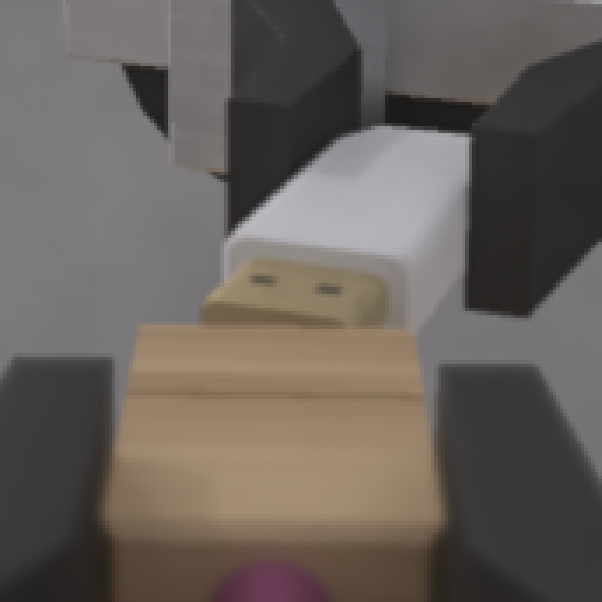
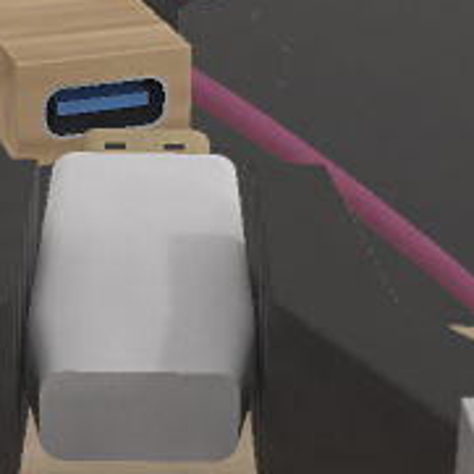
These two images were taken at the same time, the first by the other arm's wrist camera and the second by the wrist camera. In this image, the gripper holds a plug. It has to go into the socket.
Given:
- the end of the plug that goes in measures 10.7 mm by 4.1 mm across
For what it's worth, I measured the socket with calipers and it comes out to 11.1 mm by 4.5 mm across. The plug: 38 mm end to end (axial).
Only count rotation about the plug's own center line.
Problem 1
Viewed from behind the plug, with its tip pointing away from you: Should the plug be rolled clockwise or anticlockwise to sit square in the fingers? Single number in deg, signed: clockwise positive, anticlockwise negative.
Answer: 0.0
